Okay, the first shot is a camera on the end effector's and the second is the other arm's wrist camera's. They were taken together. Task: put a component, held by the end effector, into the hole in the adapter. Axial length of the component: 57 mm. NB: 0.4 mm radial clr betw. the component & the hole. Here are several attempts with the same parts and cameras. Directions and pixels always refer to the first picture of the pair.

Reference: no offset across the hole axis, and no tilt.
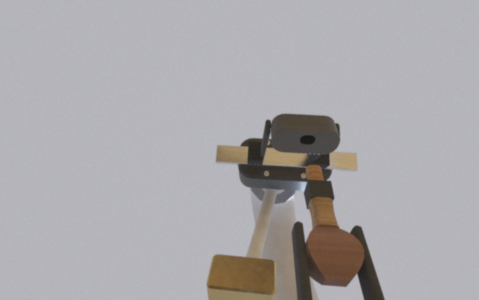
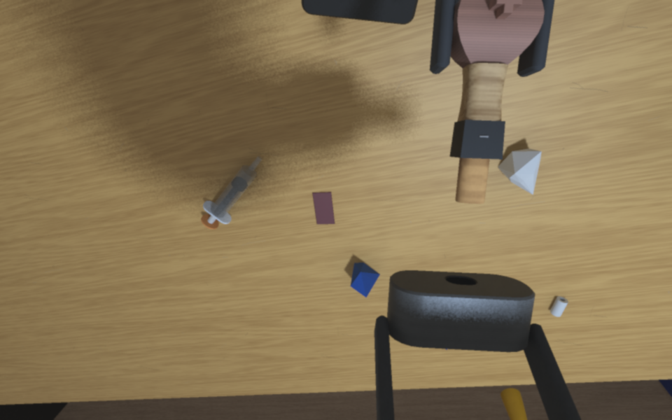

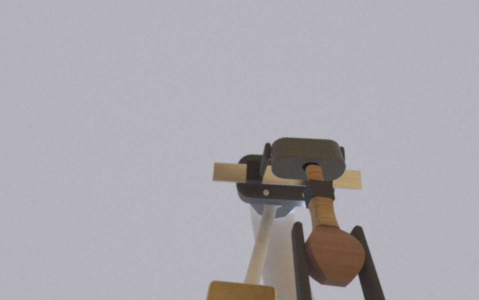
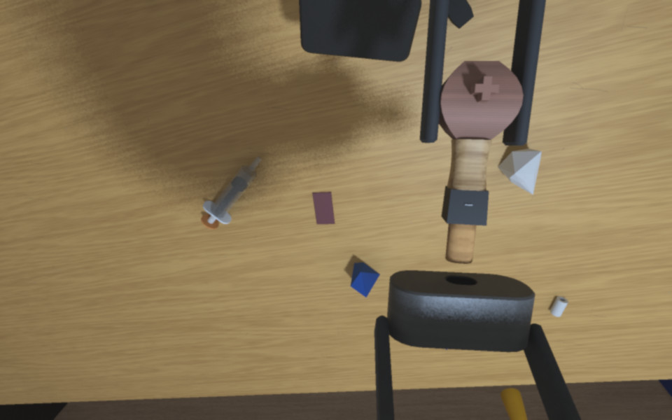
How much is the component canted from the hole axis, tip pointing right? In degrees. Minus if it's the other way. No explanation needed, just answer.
0

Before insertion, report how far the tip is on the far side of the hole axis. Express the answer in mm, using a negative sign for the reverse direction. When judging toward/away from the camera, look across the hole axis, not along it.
-3.6
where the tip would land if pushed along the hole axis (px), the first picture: (311, 162)
